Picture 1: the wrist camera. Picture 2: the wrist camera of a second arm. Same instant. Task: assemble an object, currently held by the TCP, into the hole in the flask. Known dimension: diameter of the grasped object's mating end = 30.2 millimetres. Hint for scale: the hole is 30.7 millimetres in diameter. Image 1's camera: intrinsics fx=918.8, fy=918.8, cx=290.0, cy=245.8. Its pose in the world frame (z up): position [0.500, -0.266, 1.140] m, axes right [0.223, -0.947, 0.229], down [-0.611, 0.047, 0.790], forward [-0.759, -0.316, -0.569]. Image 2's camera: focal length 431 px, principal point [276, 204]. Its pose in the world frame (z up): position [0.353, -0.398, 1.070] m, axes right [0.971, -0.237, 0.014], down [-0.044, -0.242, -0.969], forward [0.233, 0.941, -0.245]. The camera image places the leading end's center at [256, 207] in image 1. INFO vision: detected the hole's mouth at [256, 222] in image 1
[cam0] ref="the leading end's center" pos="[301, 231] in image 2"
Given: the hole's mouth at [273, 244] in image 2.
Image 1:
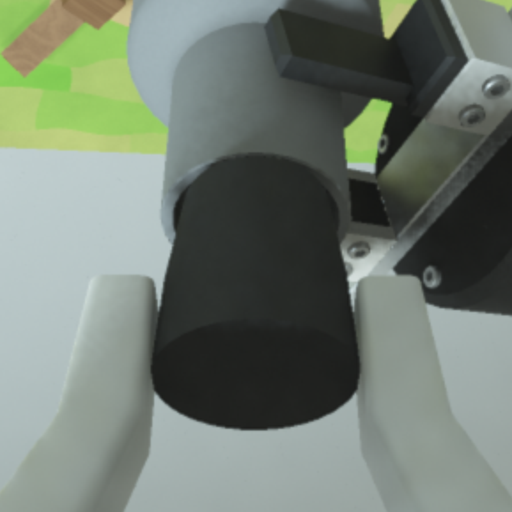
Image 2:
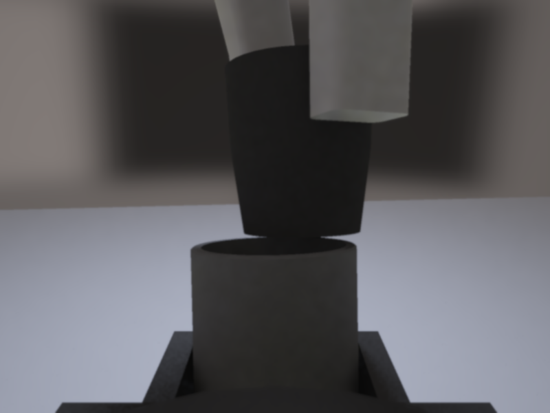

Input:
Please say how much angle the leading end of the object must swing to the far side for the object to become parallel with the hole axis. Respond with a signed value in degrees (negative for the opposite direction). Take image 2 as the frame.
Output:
0

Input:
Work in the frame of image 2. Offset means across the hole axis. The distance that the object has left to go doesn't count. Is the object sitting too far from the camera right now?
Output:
Yes

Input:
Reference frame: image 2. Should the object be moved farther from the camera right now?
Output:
No
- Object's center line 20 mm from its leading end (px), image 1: [256, 298]
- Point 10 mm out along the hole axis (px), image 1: [256, 264]
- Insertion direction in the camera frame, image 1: [-0.02, -0.77, 0.64]
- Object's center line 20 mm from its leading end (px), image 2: [300, 140]
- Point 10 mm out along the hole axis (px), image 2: [272, 197]
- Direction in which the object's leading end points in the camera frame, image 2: [0.02, 1.00, 0.03]
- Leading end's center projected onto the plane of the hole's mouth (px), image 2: [301, 242]
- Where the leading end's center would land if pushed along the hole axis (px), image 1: [256, 197]

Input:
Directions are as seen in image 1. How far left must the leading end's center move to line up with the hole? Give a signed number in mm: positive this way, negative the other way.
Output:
0.1
